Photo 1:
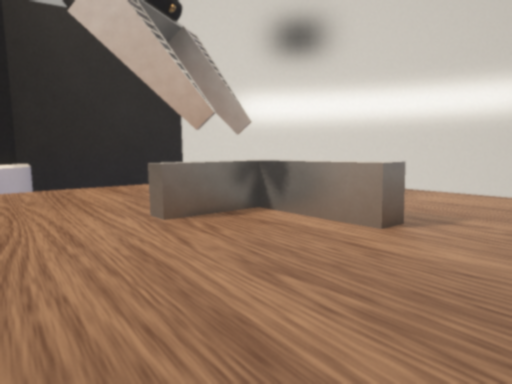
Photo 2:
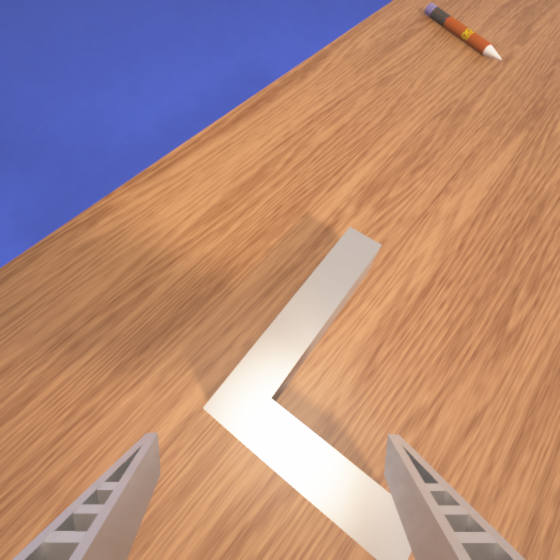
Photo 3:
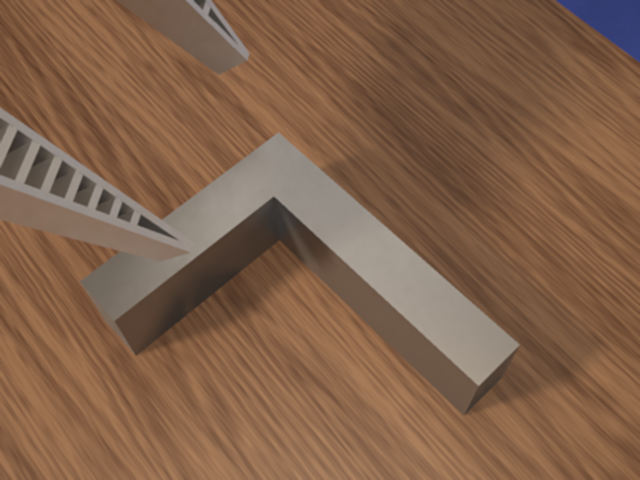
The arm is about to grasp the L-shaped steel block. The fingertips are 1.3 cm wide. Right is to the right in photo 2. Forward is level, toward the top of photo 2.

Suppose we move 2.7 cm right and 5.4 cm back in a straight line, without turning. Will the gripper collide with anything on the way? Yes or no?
No
